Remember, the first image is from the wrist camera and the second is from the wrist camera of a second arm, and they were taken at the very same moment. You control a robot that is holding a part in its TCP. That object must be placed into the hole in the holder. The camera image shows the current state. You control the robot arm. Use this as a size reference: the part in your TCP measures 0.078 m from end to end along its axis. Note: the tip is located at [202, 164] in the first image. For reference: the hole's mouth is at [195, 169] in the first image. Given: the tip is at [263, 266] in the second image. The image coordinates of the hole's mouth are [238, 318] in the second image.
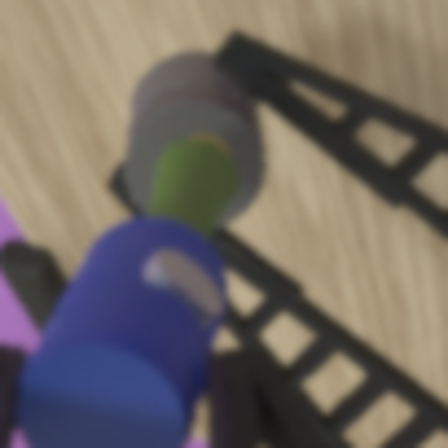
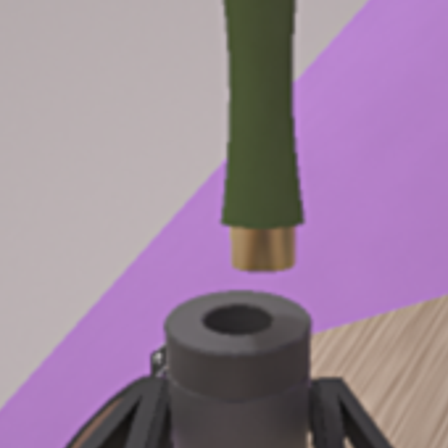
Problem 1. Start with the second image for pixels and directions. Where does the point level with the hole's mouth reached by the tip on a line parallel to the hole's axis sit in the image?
[263, 313]

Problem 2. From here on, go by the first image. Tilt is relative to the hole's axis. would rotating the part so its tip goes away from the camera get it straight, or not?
no

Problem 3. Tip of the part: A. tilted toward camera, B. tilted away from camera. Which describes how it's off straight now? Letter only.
B

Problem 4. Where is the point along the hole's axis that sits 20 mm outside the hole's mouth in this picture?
[197, 227]

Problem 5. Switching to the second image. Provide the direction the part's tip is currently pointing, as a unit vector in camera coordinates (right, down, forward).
[0.00, 0.94, 0.34]

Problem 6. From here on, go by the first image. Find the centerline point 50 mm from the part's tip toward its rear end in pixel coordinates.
[148, 300]

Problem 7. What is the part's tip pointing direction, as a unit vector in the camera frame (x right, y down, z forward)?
[0.16, -0.44, 0.88]

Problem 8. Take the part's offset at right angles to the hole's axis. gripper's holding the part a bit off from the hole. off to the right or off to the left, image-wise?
to the right

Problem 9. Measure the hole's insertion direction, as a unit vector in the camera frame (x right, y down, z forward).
[0.02, -0.54, 0.84]

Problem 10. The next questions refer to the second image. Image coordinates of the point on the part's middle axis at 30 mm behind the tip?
[260, 46]

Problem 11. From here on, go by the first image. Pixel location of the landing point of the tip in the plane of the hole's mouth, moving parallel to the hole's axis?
[201, 144]

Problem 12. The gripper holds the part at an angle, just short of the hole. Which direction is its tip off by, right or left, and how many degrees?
Right, 8 degrees

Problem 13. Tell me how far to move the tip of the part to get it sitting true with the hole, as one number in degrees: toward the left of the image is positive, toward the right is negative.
8°

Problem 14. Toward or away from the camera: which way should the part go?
Away from the camera

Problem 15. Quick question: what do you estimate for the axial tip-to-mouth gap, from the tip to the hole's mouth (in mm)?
8 mm
